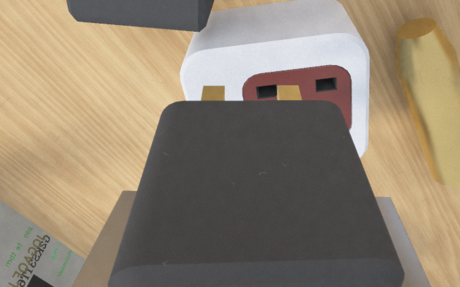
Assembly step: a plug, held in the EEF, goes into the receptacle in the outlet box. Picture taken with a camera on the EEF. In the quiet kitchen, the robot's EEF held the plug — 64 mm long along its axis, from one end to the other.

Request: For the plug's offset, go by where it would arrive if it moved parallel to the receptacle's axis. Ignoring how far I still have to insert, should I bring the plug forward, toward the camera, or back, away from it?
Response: I should bring it back.

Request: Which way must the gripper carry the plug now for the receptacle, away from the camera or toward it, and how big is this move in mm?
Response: Away from the camera, 14 mm.

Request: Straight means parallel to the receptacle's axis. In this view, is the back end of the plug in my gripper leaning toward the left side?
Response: No

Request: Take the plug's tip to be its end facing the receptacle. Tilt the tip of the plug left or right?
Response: Right

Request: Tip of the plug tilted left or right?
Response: Left

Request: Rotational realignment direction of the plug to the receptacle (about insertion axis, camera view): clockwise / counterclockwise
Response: counterclockwise

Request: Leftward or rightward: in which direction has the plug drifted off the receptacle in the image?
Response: Leftward

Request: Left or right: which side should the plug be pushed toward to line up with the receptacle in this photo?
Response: right

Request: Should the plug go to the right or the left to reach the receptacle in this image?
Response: The right
